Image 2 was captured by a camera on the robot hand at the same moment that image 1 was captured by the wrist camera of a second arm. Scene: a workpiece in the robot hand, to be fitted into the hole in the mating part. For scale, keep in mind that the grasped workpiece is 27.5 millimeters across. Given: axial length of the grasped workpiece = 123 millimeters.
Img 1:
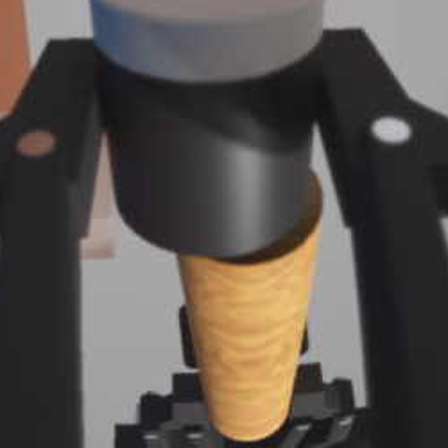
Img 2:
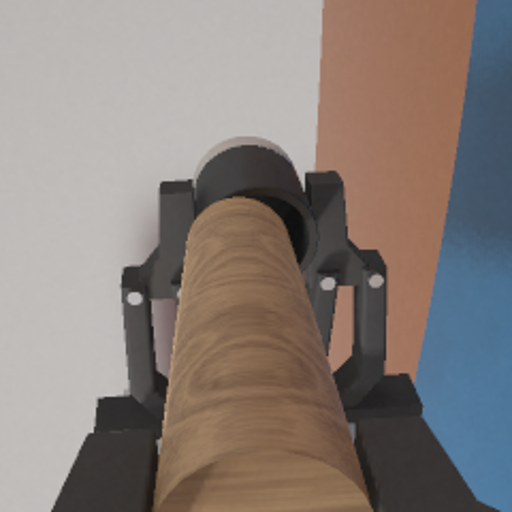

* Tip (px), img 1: [245, 198]
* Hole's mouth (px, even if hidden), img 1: [211, 188]
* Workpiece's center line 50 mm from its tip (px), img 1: [247, 316]
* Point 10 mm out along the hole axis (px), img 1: [211, 228]
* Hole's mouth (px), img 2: [259, 241]
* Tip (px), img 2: [238, 247]
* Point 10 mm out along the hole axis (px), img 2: [263, 259]
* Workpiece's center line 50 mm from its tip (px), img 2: [244, 316]
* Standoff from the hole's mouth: 0.003 m
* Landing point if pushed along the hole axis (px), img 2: [237, 242]
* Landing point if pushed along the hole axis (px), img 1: [245, 185]
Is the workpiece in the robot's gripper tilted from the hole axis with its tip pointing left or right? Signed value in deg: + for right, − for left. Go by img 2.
1
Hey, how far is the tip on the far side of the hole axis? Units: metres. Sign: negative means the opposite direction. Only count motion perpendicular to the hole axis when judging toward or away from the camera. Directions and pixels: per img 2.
-0.001
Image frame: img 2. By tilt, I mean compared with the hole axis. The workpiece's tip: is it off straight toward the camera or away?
Away, by 12°.
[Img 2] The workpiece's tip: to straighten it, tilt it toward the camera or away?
Toward, by 12°.
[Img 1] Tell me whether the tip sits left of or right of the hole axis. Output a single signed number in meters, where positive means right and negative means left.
0.006
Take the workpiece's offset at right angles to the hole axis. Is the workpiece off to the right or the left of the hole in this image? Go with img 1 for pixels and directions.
The right
